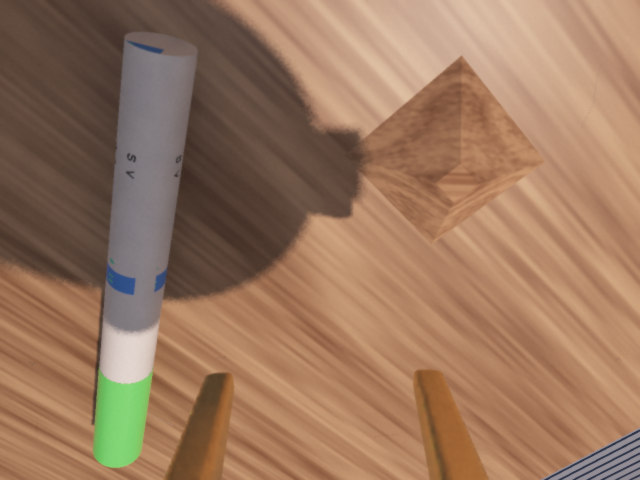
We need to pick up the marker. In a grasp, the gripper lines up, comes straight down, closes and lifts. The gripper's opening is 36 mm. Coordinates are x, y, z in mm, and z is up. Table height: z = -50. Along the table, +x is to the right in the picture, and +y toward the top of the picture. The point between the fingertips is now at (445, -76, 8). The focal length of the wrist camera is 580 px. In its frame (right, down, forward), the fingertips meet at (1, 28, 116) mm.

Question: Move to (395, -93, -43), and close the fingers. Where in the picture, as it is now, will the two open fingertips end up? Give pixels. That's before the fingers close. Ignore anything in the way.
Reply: (85, 295) and (210, 293)

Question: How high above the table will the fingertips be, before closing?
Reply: 7 mm

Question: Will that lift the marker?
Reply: Yes.

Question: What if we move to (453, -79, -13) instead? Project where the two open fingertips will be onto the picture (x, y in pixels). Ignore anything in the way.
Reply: (280, 325) and (434, 322)
